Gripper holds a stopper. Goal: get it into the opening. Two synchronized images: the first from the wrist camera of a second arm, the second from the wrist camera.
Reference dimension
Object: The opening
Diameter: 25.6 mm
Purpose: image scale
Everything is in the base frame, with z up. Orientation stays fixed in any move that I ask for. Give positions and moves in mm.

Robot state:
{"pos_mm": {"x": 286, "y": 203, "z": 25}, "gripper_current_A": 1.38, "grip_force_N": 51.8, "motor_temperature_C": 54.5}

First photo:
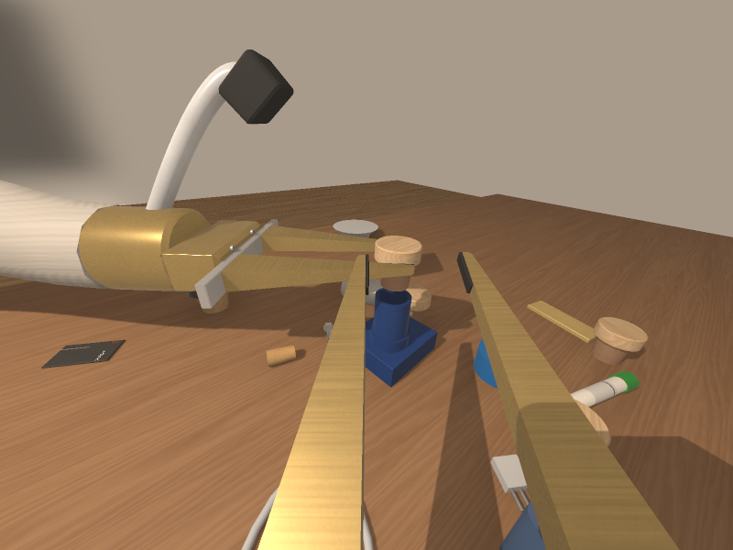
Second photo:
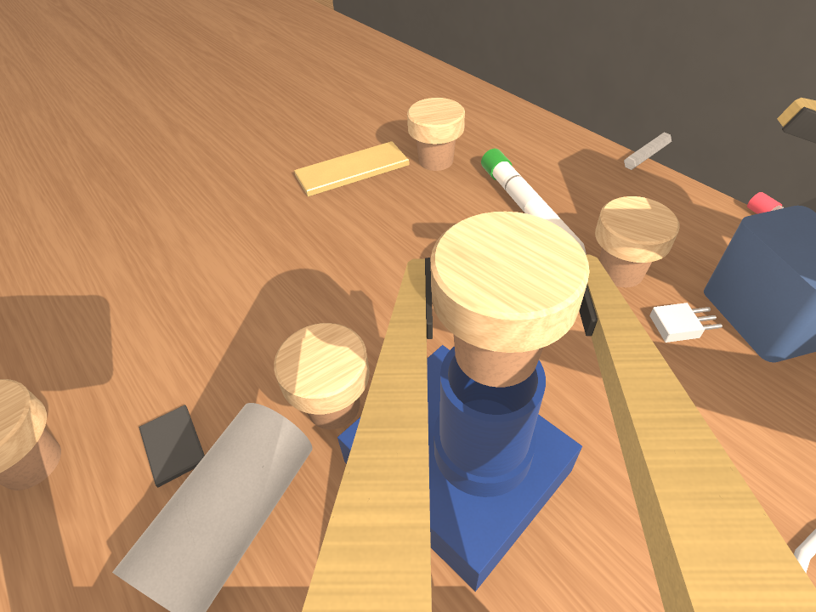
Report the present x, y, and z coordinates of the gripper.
{"x": 286, "y": 203, "z": 25}
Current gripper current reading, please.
1.38 A
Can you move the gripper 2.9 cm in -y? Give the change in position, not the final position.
{"x": 0, "y": -29, "z": 0}
